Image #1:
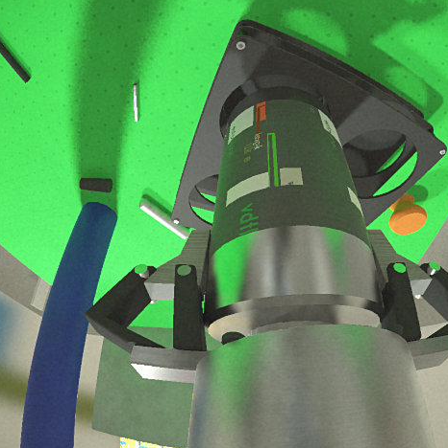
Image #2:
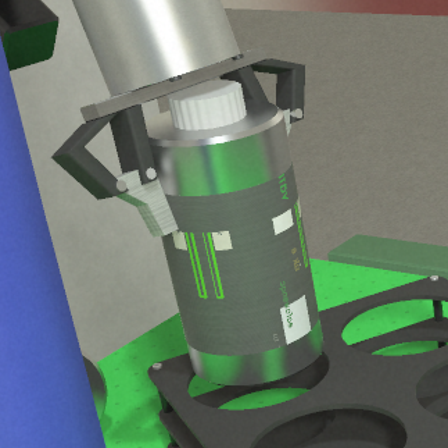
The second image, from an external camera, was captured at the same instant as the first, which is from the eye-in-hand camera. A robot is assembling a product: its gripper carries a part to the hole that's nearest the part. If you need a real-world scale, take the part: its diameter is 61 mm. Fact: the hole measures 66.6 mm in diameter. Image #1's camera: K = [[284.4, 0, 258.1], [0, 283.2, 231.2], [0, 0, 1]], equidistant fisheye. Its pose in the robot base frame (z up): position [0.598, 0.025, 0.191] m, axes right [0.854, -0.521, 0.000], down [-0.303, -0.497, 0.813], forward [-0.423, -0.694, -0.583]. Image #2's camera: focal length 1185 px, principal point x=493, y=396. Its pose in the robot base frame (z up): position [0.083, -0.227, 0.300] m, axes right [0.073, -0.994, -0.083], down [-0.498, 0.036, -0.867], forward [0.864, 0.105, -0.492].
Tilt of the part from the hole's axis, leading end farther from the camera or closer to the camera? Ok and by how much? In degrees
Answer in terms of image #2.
0 degrees
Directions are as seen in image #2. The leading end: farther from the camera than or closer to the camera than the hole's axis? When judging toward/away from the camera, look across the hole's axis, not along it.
Farther
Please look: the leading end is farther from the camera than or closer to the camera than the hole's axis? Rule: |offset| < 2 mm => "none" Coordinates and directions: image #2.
none
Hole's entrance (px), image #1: x=275, y=125
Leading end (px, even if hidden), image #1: x=279, y=132
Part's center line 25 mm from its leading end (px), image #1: x=282, y=159
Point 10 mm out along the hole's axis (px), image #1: x=276, y=134
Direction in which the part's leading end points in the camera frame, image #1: [0.00, -0.81, 0.58]
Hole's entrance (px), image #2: x=258, y=373
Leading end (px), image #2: x=259, y=357
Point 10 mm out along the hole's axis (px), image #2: x=254, y=354
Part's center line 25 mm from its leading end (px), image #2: x=249, y=308
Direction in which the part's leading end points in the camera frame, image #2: [0.09, 0.87, 0.49]
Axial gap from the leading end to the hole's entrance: 8 mm
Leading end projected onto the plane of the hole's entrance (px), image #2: x=262, y=371
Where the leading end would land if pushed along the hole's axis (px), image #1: x=279, y=125
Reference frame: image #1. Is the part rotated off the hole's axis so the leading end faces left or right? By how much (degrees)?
0 degrees
